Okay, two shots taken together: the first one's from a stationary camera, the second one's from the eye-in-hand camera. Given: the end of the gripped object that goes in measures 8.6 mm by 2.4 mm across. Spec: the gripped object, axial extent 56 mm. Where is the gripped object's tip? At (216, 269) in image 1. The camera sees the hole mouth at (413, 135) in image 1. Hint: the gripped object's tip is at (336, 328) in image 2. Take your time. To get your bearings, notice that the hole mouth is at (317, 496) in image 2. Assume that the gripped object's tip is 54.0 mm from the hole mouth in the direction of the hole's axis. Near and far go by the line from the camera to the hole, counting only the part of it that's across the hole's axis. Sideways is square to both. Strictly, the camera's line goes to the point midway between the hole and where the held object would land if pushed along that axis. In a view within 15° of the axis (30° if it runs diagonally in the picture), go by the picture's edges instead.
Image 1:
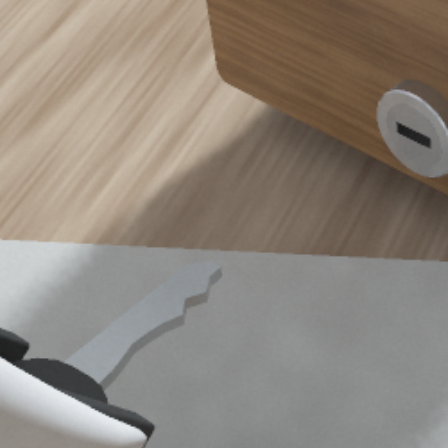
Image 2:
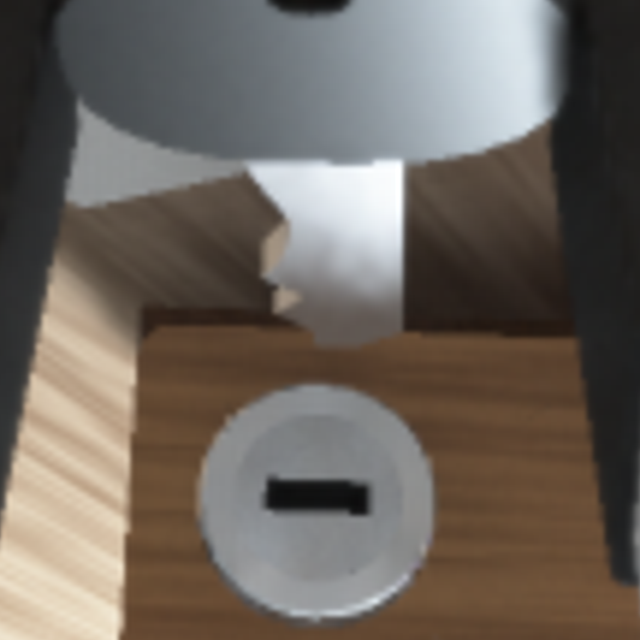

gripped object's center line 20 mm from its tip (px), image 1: (134, 335)
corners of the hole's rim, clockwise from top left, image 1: (396, 121), (430, 138), (431, 149), (397, 132)
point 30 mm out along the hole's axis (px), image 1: (311, 213)
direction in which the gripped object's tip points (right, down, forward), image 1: [0.55, -0.50, 0.67]
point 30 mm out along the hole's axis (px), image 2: (327, 388)
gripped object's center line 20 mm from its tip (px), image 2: (328, 215)
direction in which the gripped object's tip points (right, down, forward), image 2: [0.07, 0.43, 0.90]
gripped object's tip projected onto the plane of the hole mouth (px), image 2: (316, 539)
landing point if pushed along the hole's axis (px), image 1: (412, 120)
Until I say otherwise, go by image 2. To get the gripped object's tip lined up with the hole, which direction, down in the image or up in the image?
up
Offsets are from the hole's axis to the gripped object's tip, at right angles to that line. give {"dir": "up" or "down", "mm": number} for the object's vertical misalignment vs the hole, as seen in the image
{"dir": "down", "mm": 3.7}
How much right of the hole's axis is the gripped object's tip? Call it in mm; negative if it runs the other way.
-0.2
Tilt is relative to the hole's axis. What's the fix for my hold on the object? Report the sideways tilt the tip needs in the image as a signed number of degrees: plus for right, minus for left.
-3.1°
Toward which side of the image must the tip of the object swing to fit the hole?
Left
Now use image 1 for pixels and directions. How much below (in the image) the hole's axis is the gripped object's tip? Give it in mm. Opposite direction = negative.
-2.4
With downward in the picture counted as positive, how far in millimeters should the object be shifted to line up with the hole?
+2.4 mm
